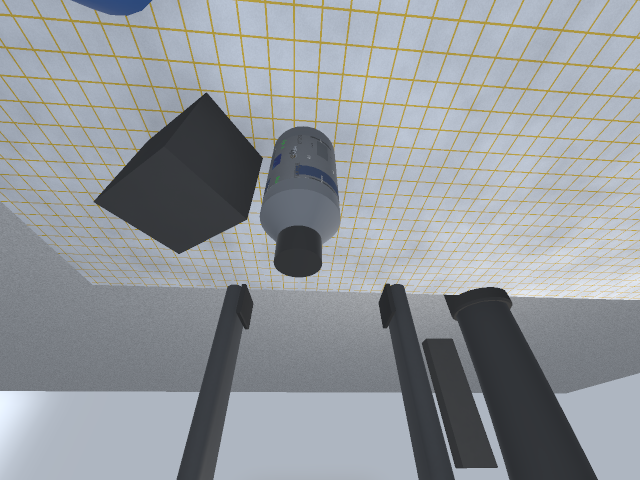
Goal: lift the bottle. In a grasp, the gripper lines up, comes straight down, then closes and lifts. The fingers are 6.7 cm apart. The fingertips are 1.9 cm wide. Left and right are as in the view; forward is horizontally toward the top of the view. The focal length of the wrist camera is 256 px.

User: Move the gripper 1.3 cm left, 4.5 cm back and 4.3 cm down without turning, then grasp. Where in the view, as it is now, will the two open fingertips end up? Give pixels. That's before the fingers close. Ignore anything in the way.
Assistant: [255, 273] and [344, 272]

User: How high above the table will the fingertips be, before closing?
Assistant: 9.5 cm

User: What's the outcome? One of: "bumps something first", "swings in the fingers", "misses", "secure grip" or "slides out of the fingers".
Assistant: misses

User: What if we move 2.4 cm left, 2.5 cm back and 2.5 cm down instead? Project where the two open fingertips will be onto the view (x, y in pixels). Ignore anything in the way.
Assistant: [227, 278] and [330, 278]

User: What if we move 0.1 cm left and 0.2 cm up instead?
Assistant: [246, 297] and [379, 297]

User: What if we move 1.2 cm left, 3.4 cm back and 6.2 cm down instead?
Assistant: [257, 244] and [343, 244]

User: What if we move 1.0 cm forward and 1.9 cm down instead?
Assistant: [252, 252] and [378, 252]
